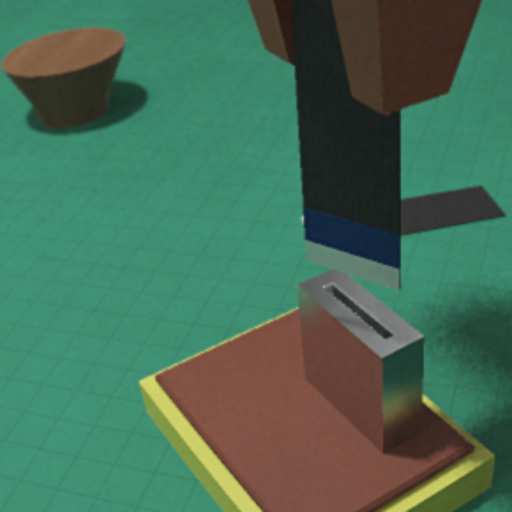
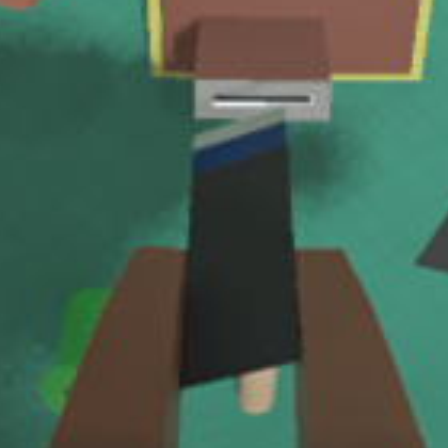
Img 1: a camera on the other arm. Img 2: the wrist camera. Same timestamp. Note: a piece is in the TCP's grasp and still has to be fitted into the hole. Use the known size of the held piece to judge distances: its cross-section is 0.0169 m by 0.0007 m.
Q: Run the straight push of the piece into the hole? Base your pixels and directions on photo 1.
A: No. Roll the piece 24° clockwise, as seen from its rear end. Move the piece 0.7 mm right and 5.5 mm farther from the camera. Then push it straight in.

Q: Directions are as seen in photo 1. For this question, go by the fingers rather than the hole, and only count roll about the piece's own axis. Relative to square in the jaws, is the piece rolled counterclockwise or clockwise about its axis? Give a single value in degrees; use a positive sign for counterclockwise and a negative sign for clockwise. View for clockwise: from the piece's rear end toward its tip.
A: 24
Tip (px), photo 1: [352, 273]
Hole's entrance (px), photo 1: [357, 309]
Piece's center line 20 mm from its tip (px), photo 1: [348, 162]
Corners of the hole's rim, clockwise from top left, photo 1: [324, 286], [332, 283], [393, 333], [385, 337]
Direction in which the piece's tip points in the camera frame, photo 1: [-0.02, 0.78, 0.63]
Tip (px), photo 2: [240, 122]
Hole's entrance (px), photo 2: [262, 100]
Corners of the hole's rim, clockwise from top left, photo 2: [214, 96], [311, 97], [310, 104], [214, 103]
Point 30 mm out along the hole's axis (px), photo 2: [265, 212]
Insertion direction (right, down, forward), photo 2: [-0.01, -0.52, 0.85]
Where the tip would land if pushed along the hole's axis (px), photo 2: [240, 83]
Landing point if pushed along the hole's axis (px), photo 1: [354, 330]

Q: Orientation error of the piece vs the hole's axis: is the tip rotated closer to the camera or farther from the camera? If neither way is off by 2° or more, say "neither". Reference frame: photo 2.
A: neither
